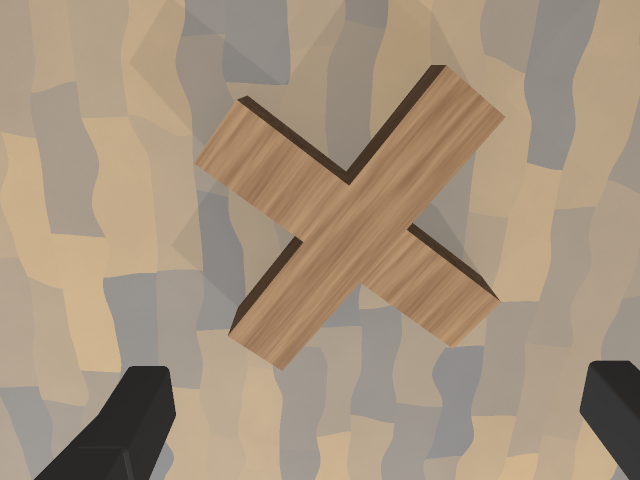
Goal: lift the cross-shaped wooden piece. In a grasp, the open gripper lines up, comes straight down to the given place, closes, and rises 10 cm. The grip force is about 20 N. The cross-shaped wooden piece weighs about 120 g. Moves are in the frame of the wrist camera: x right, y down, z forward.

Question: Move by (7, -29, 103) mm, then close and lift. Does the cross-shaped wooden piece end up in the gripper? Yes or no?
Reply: Yes
